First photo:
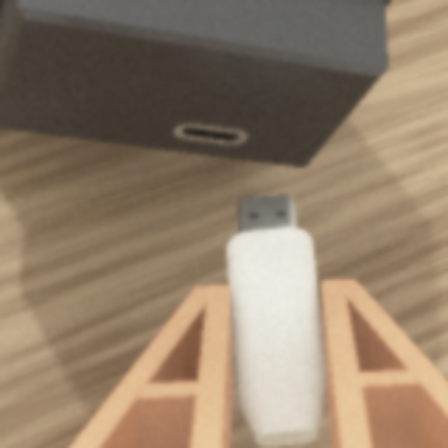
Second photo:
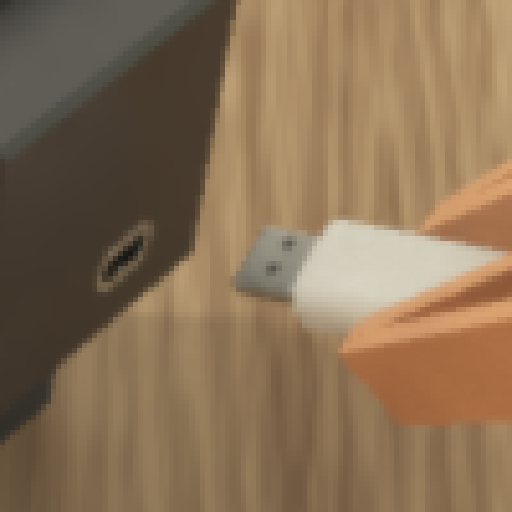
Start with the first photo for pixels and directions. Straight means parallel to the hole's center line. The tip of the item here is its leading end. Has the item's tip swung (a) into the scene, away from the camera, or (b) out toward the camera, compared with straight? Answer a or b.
a
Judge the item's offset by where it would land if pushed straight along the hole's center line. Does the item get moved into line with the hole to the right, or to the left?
left
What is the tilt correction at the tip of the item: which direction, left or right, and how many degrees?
Right, 4°
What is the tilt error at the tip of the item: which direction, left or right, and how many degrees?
Left, 4°
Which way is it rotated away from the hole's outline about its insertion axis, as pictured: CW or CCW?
CCW
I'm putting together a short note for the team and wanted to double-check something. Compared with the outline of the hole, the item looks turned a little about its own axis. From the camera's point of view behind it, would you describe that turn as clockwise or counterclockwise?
Counterclockwise
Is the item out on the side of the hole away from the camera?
Yes
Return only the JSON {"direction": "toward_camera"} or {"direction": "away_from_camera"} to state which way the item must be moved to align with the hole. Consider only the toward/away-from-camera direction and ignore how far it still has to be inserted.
{"direction": "toward_camera"}
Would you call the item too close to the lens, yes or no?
No
